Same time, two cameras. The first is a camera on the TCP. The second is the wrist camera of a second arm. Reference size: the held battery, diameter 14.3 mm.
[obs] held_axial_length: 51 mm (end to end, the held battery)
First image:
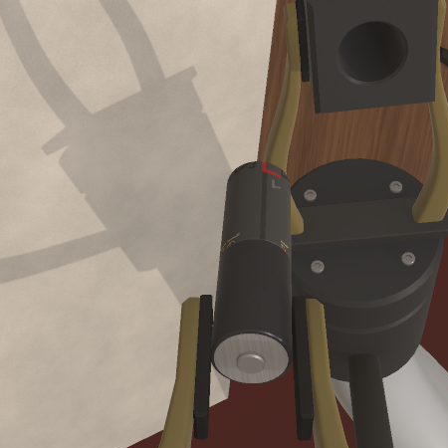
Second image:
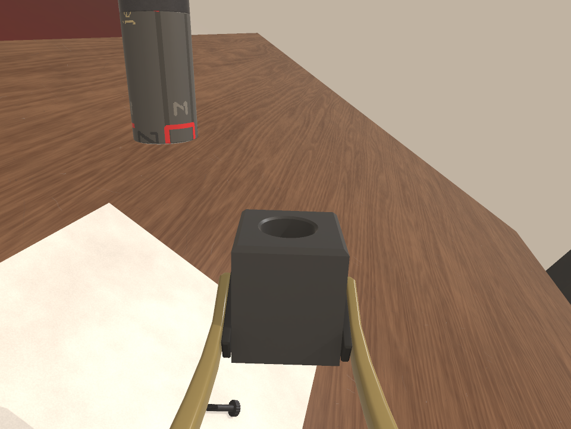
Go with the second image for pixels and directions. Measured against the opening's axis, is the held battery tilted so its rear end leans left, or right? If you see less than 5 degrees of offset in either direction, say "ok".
ok
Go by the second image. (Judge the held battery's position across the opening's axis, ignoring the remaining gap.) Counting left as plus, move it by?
-31 mm
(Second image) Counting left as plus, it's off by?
31 mm
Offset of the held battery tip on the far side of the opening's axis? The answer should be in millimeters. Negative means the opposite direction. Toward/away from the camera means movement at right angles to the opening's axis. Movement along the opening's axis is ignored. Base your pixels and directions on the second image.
-13
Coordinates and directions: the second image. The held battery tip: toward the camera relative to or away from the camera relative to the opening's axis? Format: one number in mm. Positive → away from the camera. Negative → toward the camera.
-13
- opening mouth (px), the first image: [371, 53]
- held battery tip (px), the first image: [258, 186]
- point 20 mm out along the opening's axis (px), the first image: [383, 97]
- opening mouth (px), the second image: [288, 226]
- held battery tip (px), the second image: [166, 139]
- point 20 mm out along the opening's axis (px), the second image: [291, 156]
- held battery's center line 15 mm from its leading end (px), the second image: [160, 70]
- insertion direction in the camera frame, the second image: [-0.04, 0.94, 0.34]
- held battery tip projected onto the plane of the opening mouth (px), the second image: [171, 245]
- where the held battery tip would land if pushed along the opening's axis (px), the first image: [257, 123]
